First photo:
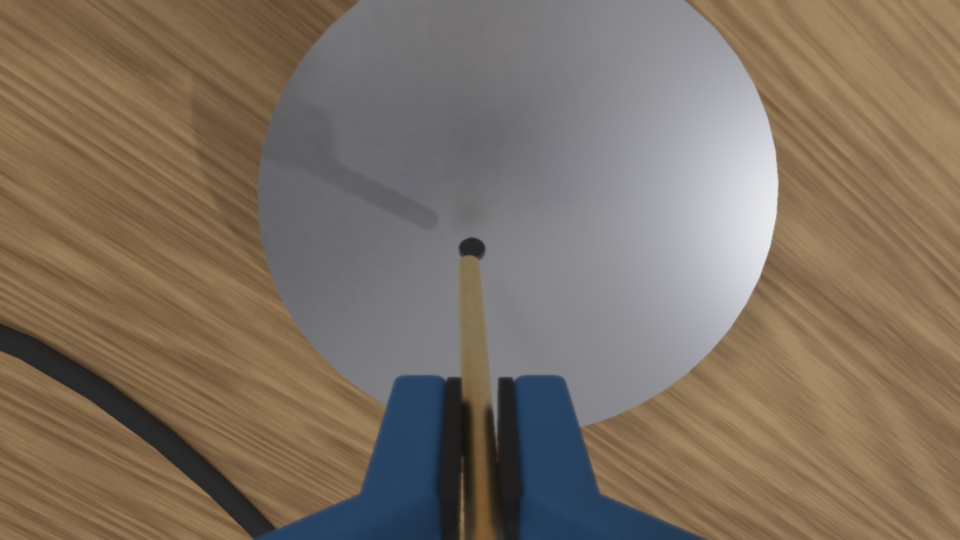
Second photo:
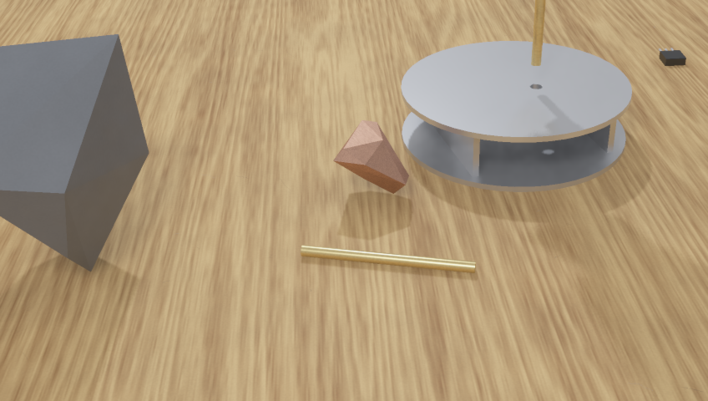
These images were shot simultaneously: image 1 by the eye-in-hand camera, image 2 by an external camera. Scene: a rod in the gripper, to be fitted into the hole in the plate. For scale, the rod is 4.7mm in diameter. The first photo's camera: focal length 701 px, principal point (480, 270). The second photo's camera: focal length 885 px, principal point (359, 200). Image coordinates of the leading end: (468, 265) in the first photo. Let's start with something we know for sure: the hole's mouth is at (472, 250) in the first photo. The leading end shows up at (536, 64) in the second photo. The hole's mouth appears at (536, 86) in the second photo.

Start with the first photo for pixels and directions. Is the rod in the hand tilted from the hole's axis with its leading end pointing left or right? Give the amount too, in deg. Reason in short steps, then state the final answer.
Leading end at (468, 265)
50 mm back along its center line: (478, 439)
If it were straight, that would be at (463, 423)
The difference has a component of 15.6 px right
At about 7.34 px/mm, that's 15.6 / 7.34 = 2.1 mm
Its tail end leans asin(2.1 / 50) = 2° that way, so its leading end points left
So: left, 2°
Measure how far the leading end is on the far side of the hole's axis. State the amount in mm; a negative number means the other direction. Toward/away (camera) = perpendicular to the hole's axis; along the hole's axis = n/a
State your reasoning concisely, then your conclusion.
The first photo: leading end at (468, 265), hole at (472, 250)
The second photo: leading end at (536, 64), hole at (536, 86)
Let g be the gap along the axis, d the offset away from the first photo's camera, and s the offset to the right in the first photo
s ≈ -0.5 mm
In the first photo it looks 3.1 mm out along the axis: 0.41 g + 0.91 d = 3.1
In the second photo it looks 10.3 mm out along the axis: 0.91 g + 0.33 d + 0.26 s = 10.3
Solving: g = 12.2 mm, d = -2.1 mm
So: -2.1
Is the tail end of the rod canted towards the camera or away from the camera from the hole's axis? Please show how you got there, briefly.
Leading end at (468, 265)
50 mm back along its center line: (478, 439)
If it were straight, that would be at (463, 423)
The difference has a component of 16.2 px away from the camera
At about 5.9 px/mm, that's 16.2 / 5.9 = 2.7 mm
Its tail end leans asin(2.7 / 50) = 3° that way, so its leading end points towards the camera
So: away
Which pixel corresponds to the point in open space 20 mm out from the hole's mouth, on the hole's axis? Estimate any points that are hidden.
(470, 292)
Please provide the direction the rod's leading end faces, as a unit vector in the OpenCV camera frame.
[-0.04, -0.48, 0.88]
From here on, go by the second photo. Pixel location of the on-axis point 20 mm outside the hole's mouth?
(539, 47)
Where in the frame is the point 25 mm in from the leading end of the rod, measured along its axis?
(539, 12)
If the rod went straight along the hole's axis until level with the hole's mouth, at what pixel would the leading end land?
(534, 88)
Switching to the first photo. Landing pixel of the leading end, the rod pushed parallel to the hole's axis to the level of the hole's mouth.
(469, 241)
